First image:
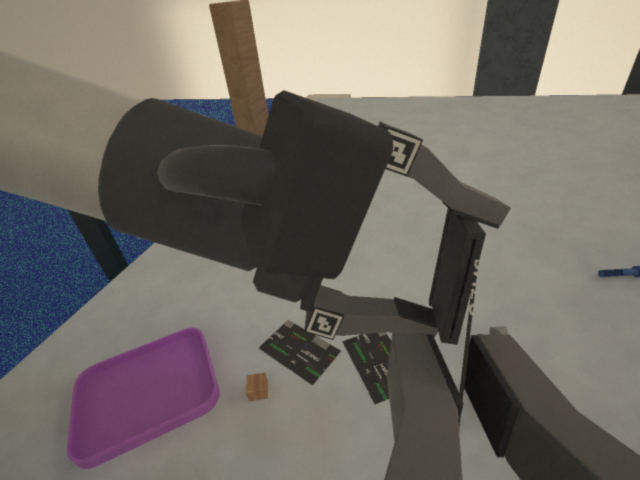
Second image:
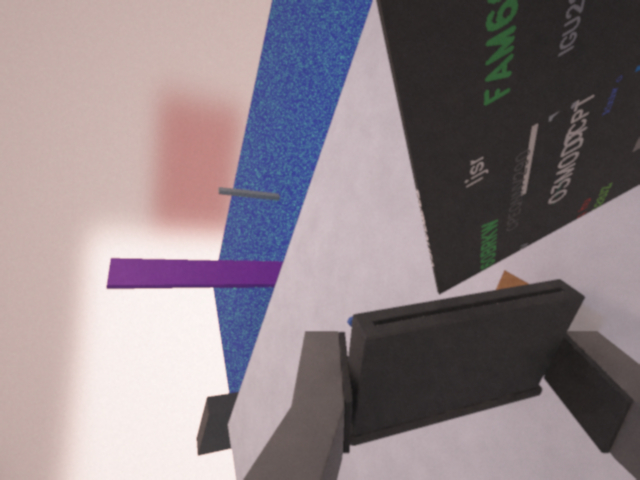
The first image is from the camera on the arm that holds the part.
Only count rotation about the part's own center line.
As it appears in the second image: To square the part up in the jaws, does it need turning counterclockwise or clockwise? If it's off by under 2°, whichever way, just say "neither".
counterclockwise
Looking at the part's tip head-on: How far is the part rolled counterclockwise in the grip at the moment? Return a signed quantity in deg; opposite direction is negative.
9
